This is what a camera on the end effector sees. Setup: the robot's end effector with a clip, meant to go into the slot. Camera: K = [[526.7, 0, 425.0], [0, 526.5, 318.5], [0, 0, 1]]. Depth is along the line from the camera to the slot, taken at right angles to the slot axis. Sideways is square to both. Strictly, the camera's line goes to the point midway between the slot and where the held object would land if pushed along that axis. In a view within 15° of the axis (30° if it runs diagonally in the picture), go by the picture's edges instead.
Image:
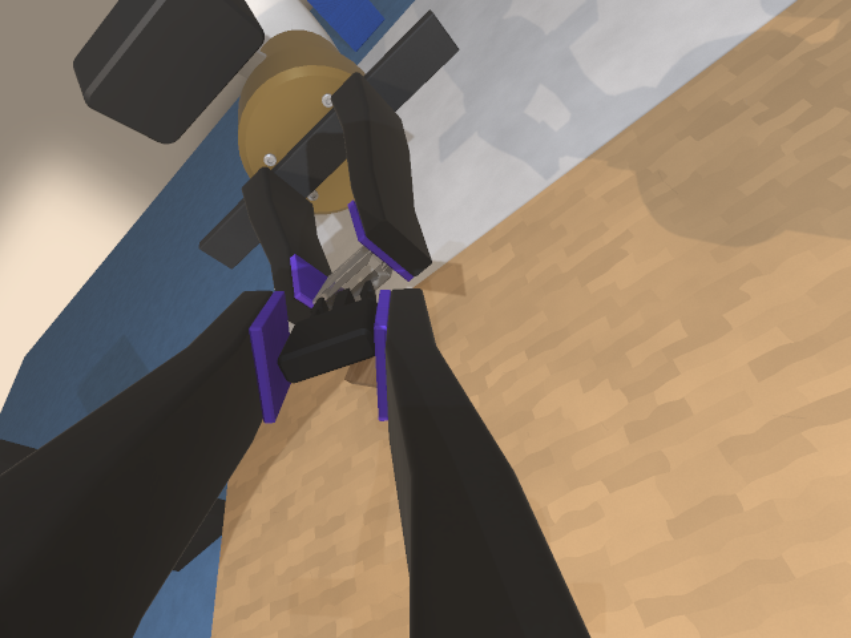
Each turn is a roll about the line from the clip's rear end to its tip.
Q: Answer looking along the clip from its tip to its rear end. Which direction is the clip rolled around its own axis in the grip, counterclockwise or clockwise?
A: clockwise
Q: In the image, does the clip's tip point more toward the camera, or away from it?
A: away
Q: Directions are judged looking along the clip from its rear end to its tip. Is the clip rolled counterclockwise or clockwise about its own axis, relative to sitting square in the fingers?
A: counterclockwise
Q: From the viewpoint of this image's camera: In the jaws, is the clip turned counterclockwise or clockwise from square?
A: counterclockwise
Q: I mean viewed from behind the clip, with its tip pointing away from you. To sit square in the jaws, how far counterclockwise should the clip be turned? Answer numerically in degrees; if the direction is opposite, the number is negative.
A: -19
